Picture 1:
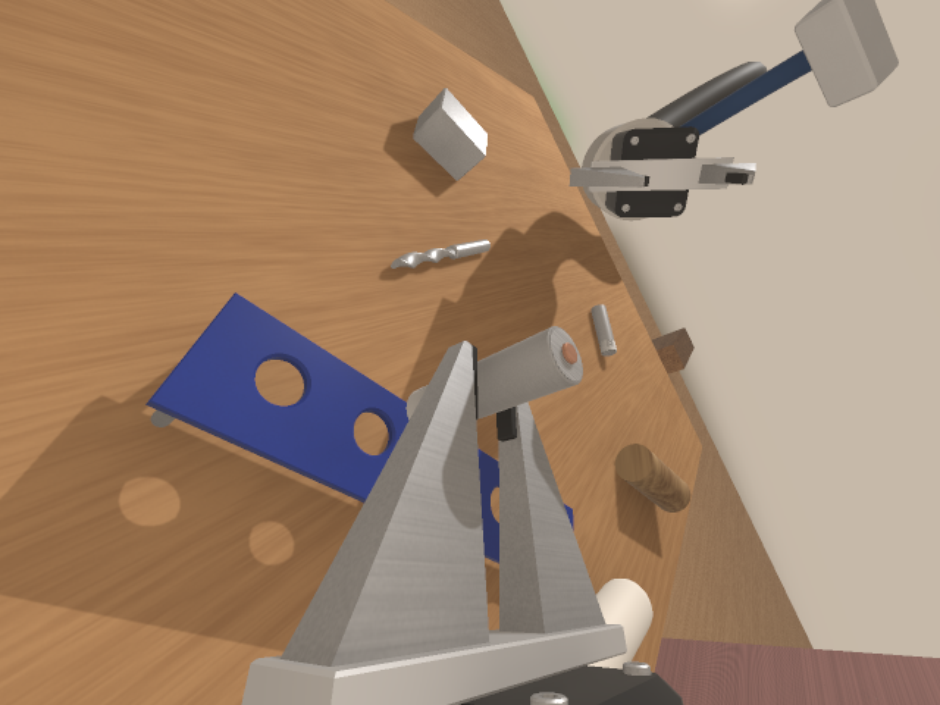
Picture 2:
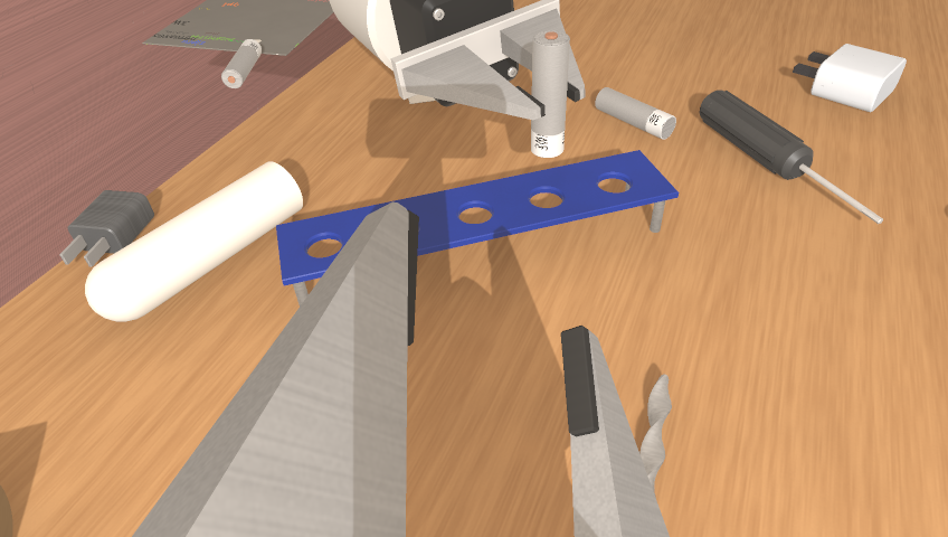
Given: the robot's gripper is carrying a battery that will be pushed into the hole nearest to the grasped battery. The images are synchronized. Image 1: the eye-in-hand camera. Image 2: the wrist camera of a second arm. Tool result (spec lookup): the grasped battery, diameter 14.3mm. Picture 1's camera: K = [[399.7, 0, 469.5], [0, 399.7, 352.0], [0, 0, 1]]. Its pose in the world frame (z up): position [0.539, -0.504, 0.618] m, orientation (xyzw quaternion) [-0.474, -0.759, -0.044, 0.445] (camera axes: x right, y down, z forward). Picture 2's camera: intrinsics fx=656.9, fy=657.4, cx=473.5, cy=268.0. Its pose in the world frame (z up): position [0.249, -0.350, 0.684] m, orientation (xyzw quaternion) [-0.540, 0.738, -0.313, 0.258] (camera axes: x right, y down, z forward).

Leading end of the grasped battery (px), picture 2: (547, 149)
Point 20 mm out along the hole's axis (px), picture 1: (412, 416)
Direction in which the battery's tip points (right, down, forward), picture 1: [-0.72, 0.35, 0.60]
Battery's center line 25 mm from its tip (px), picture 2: (549, 97)
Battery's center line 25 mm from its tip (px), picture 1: (485, 387)
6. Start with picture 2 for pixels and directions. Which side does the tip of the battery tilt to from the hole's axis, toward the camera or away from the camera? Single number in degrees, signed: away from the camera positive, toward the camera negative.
0
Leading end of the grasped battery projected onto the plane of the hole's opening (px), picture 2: (545, 197)
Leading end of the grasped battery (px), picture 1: (424, 412)
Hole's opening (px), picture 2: (546, 196)
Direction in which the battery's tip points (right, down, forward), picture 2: [0.04, 0.74, 0.67]
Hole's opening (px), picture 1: (375, 432)
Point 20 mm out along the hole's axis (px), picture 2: (547, 160)
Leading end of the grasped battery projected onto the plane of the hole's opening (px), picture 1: (376, 432)
